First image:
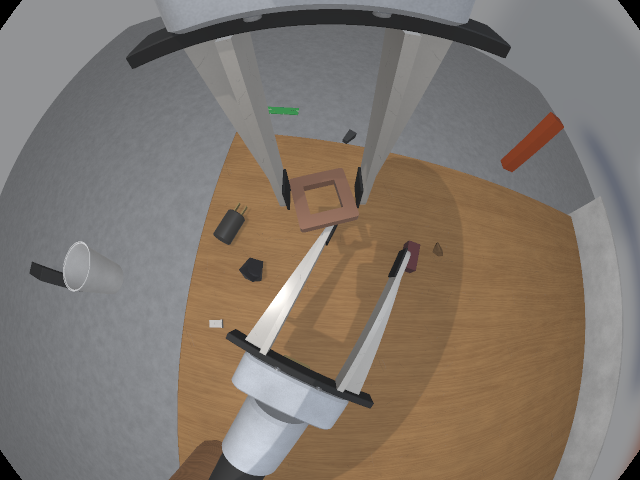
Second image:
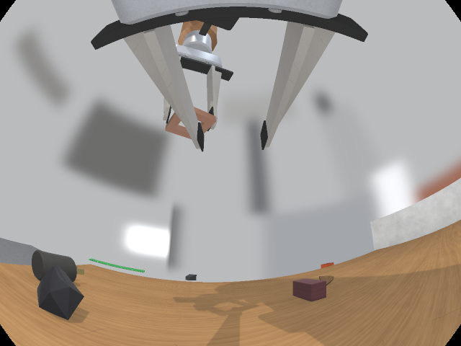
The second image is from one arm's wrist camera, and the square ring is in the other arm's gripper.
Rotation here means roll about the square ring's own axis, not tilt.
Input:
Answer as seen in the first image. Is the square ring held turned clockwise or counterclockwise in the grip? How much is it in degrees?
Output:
counterclockwise, 13 degrees
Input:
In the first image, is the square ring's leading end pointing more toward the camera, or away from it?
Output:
away
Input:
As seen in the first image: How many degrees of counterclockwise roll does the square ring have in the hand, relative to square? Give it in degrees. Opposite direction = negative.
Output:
13
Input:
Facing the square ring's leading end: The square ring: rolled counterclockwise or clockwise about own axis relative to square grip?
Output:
clockwise
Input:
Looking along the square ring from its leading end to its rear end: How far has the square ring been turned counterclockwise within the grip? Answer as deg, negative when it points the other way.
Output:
-13
